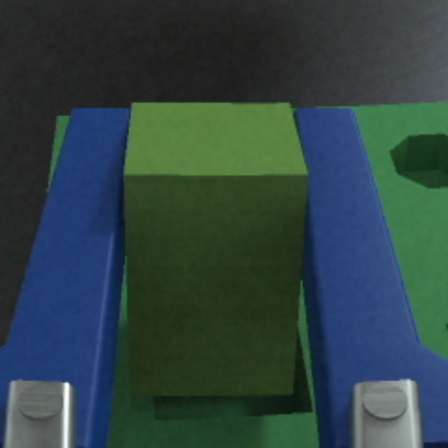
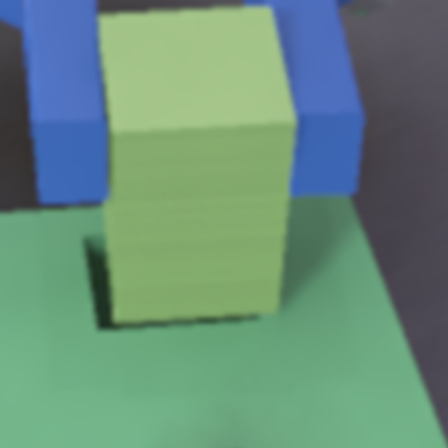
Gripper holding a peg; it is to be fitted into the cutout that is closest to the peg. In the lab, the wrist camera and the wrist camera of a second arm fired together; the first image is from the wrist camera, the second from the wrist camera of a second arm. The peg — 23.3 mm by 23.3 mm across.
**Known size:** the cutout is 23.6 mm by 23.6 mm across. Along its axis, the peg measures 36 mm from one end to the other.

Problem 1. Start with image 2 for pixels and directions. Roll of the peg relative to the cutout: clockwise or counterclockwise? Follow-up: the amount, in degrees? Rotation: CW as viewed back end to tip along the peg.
clockwise, 2°

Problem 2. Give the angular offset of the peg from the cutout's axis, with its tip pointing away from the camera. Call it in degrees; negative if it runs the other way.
10

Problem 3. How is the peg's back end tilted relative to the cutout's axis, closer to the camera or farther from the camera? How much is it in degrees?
closer, 10°
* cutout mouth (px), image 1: (227, 359)
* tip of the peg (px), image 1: (209, 347)
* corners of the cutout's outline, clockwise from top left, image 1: (151, 309), (294, 303), (313, 412), (153, 420)
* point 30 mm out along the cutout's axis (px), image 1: (230, 213)
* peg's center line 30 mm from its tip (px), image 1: (212, 176)
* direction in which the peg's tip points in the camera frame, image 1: [-0.02, 0.96, 0.28]
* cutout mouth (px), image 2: (168, 276)
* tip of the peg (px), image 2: (187, 258)
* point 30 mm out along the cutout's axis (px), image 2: (171, 100)
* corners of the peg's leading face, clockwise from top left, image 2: (103, 207), (255, 198), (277, 312), (114, 323)
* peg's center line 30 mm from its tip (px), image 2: (192, 103)
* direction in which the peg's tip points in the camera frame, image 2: [0.00, 0.65, 0.76]
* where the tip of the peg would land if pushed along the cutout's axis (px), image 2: (187, 275)
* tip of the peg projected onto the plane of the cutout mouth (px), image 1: (209, 360)

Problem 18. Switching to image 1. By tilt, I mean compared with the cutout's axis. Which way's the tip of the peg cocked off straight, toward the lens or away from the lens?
Toward

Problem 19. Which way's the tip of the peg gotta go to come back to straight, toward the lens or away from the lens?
Away
